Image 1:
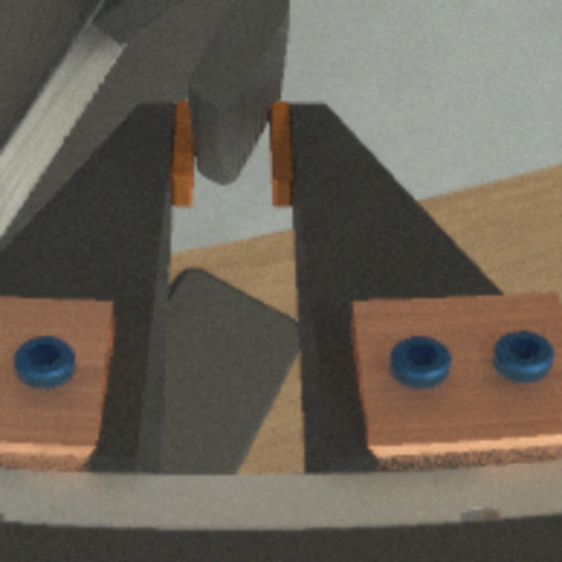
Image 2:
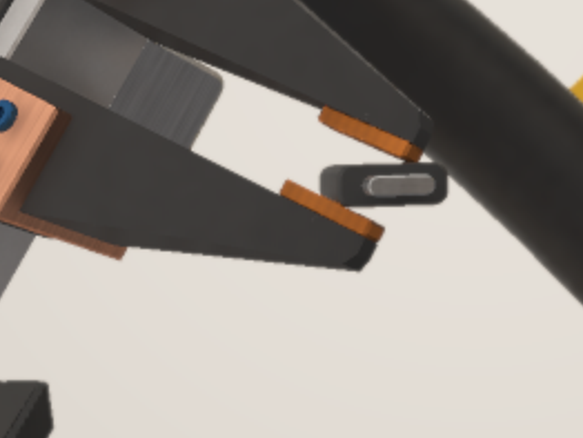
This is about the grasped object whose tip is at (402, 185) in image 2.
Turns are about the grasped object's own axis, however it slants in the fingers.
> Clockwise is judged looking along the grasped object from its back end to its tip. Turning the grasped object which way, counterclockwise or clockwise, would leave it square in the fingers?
counterclockwise
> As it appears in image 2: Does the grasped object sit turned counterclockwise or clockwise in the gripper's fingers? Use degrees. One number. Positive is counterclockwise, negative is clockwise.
28
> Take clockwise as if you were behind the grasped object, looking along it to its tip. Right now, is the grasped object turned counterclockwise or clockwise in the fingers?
clockwise
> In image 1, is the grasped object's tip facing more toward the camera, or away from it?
away
